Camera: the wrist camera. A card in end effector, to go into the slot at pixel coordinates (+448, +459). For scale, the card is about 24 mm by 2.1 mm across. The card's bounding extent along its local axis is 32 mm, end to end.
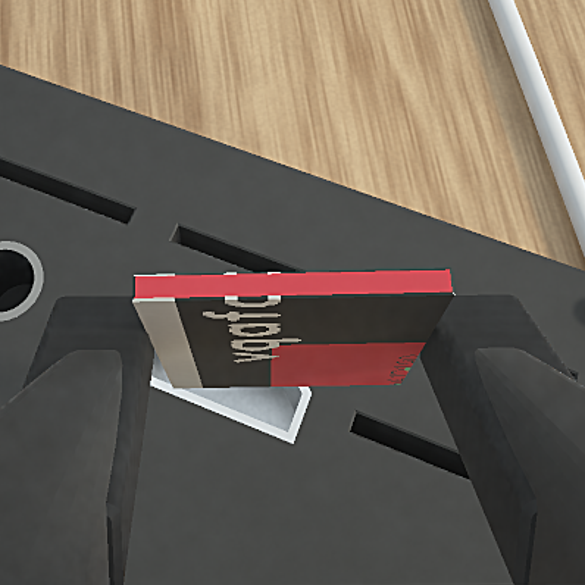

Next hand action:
Turn the card 23° clockwise, as seen from its back end. Move the card 20.4 mm right and 5.4 mm down in the image. Then slide it straight in.

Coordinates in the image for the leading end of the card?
[286, 377]

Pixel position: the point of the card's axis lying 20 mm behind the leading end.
[289, 326]

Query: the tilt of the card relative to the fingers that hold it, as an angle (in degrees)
43°

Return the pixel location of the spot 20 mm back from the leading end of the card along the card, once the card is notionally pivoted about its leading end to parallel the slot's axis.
[294, 319]

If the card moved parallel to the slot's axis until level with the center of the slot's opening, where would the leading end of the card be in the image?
[280, 415]
